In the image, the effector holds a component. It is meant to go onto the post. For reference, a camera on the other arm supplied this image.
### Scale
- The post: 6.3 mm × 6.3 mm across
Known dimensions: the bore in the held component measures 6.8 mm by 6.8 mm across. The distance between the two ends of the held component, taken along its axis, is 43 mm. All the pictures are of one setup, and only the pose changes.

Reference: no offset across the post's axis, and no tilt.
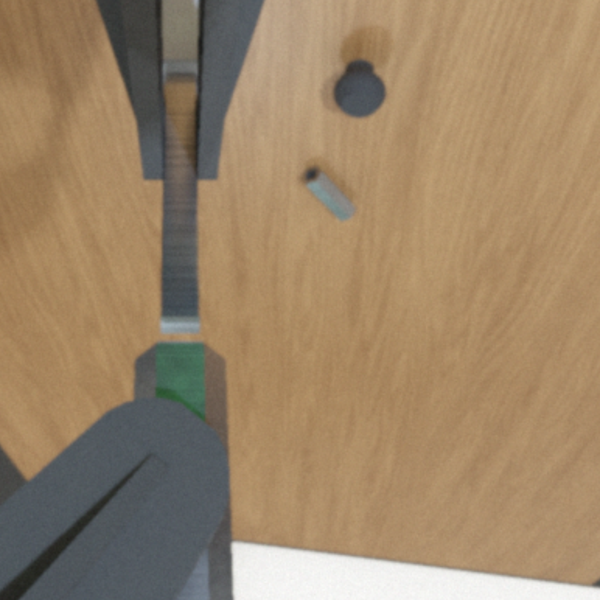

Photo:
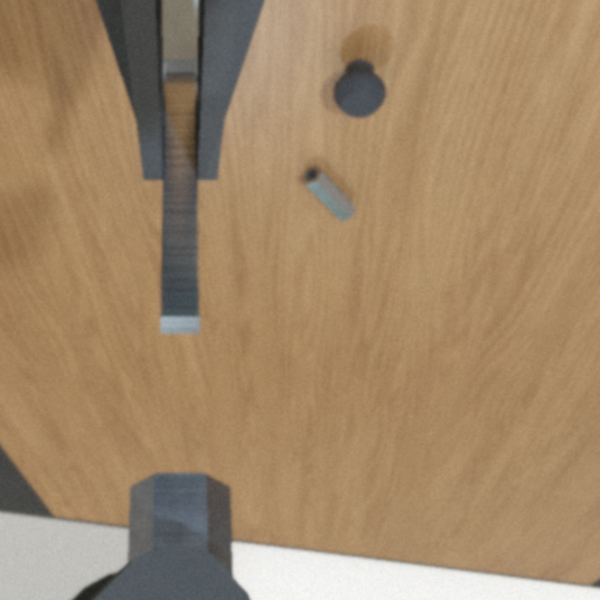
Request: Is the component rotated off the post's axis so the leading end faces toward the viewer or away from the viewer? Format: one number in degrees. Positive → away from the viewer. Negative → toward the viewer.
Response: 0
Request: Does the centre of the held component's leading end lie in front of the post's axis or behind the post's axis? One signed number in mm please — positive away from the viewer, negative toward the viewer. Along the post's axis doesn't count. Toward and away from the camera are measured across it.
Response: -0.1

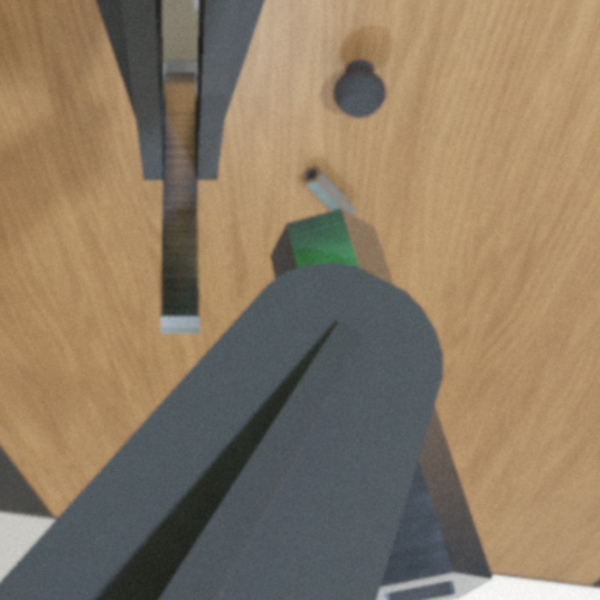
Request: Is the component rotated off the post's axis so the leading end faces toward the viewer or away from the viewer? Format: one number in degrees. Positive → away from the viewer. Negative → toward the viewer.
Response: 3
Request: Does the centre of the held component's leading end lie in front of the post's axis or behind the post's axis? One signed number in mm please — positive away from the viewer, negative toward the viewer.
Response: -26.7

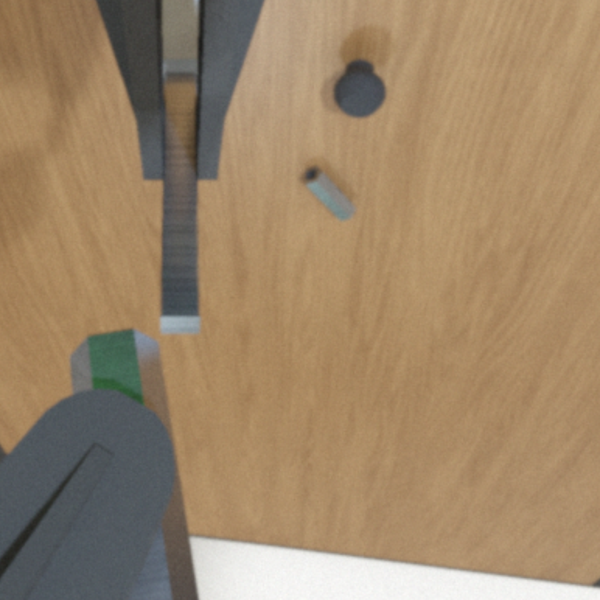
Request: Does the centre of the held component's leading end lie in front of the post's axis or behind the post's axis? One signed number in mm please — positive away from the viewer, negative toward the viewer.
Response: 1.2

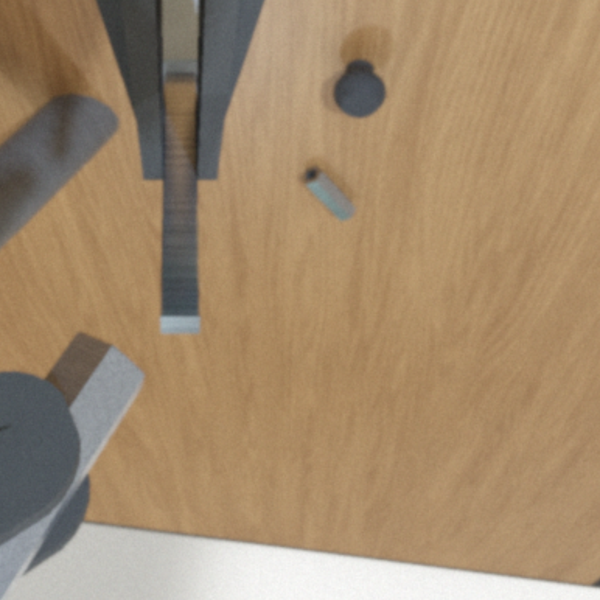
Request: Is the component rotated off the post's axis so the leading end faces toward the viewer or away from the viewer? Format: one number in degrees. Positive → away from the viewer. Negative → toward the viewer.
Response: -3
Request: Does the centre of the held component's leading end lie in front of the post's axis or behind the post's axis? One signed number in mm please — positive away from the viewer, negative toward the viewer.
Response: 0.7
